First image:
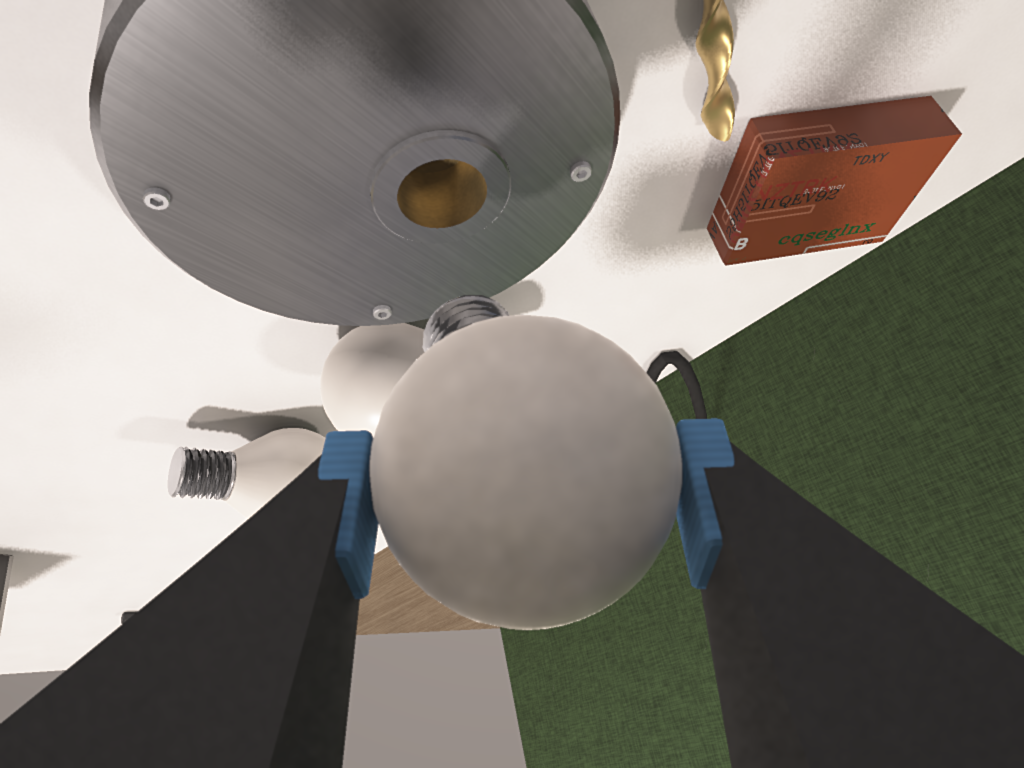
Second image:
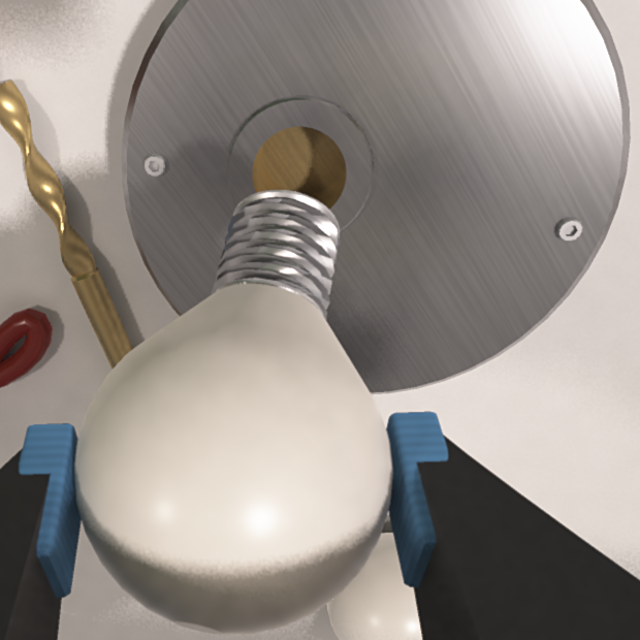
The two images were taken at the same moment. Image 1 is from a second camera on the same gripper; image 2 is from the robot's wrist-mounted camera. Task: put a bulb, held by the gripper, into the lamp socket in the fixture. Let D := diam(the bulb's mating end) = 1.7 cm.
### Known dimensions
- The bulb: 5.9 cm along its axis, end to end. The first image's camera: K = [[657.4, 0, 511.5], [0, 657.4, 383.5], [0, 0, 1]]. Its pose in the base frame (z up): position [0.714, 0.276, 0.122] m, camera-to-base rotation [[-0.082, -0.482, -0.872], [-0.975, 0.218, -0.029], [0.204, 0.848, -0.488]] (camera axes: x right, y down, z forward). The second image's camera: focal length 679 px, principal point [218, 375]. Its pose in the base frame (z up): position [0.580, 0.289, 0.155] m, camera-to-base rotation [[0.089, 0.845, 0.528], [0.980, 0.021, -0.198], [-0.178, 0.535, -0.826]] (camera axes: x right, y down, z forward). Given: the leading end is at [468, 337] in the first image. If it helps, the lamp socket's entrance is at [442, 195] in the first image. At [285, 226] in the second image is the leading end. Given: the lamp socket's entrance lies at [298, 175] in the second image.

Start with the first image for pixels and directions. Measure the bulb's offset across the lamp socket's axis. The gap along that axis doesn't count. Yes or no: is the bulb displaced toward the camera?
No
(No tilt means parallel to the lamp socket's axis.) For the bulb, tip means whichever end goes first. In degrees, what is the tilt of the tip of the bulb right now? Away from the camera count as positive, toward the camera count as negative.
+29°
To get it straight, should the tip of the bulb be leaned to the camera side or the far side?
Lean it 29° to the camera side.
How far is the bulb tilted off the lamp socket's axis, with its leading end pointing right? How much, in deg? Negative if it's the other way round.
-5
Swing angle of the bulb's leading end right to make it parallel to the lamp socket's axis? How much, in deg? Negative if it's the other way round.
+5
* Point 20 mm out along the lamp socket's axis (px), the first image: [459, 272]
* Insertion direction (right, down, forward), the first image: [-0.20, -0.85, 0.49]
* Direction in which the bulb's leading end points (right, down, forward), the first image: [-0.24, -0.48, 0.84]
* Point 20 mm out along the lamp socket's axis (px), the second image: [289, 209]
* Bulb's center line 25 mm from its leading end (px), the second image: [254, 369]
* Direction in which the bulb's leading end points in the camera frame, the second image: [0.21, -0.87, 0.44]
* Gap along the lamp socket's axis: 33.3 mm
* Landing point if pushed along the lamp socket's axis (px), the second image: [302, 164]
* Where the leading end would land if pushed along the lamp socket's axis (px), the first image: [440, 203]
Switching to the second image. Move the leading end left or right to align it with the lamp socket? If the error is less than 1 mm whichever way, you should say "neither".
neither
